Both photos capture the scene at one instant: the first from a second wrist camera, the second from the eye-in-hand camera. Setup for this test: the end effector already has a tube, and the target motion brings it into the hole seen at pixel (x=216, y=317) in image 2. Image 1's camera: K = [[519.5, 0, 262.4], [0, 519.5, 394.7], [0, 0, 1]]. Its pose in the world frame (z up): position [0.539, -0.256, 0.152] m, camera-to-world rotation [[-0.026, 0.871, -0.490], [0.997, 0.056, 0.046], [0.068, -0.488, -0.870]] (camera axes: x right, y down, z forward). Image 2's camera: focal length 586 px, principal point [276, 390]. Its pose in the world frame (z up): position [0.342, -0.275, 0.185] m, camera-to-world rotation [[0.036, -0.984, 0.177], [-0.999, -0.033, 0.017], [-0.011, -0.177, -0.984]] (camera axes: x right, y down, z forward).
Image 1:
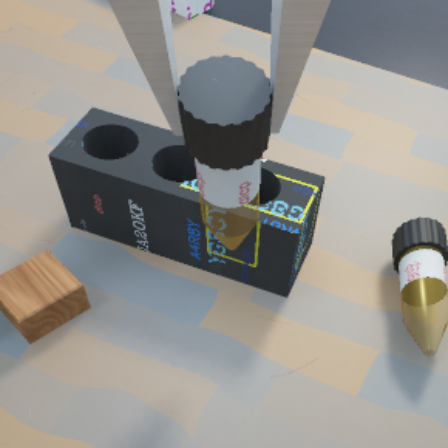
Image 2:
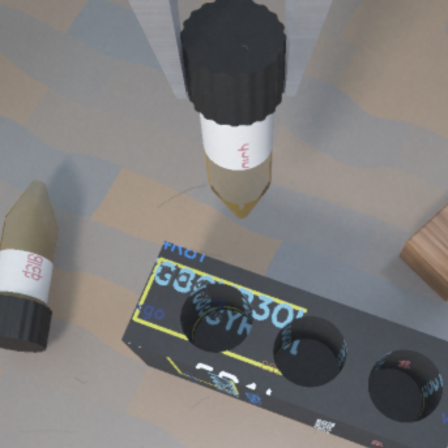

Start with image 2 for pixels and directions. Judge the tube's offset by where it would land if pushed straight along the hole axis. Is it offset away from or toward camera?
Away
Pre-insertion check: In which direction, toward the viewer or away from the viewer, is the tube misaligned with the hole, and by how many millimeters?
Away from the viewer, 28 mm
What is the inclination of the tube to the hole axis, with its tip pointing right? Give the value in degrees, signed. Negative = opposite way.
-4
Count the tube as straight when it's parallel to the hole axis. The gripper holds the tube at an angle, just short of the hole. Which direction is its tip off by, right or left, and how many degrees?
Left, 4 degrees
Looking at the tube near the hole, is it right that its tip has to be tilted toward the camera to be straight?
No
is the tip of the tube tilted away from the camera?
no
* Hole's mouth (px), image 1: [252, 185]
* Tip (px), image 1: [231, 244]
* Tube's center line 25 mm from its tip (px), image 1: [229, 187]
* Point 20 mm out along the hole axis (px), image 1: [255, 130]
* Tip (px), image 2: [241, 212]
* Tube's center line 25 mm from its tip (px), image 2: [238, 147]
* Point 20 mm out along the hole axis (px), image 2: [207, 292]
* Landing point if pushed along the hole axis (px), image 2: [241, 215]
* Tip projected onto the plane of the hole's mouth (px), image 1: [231, 248]
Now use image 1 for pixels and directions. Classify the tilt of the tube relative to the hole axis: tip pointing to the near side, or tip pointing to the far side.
Far side
